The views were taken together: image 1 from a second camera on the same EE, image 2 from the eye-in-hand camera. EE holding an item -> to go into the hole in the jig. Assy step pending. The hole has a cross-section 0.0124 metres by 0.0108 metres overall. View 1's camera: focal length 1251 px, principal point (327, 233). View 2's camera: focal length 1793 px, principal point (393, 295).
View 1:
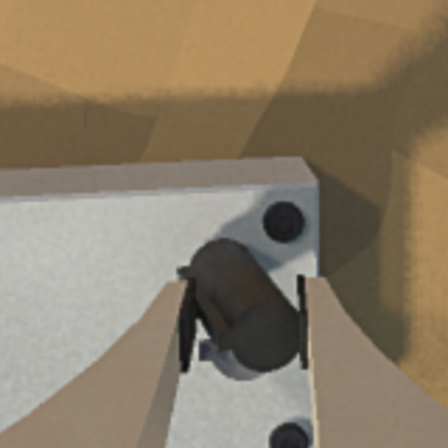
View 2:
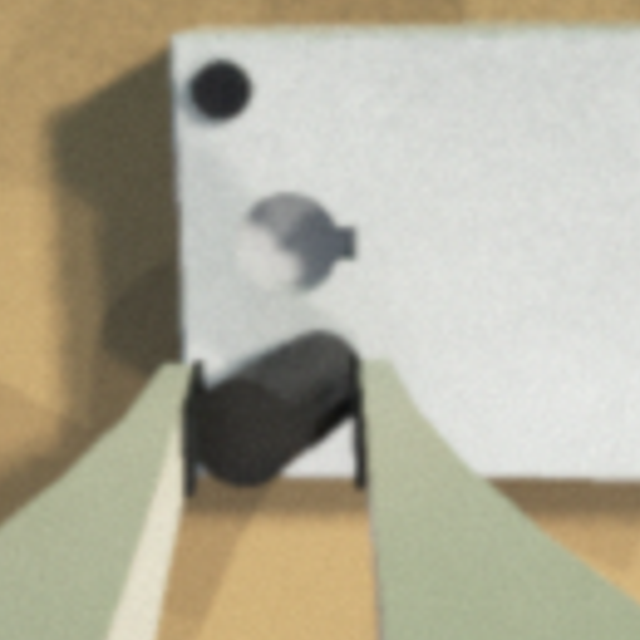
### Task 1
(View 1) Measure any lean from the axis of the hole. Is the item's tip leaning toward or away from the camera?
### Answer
It's leaning toward the camera.

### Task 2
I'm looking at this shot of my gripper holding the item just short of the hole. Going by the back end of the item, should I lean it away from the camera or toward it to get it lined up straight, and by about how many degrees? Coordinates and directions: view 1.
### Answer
Toward the camera, 4.5°

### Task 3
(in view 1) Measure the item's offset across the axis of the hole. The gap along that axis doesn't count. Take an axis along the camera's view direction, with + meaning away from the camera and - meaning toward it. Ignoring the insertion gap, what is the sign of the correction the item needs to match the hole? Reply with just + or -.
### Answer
+

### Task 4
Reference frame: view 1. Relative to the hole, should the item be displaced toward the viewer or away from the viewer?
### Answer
Away from the viewer
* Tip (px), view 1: (221, 270)
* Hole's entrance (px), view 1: (244, 347)
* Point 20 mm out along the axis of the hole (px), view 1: (259, 398)
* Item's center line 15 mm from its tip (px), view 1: (247, 306)
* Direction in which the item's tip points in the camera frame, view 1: [-0.31, -0.29, 0.91]
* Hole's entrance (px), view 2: (288, 244)
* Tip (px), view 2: (319, 378)
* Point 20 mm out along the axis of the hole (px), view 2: (258, 280)
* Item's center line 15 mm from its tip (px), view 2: (276, 408)
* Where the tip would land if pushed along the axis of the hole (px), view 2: (323, 370)
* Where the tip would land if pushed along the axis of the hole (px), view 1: (219, 264)
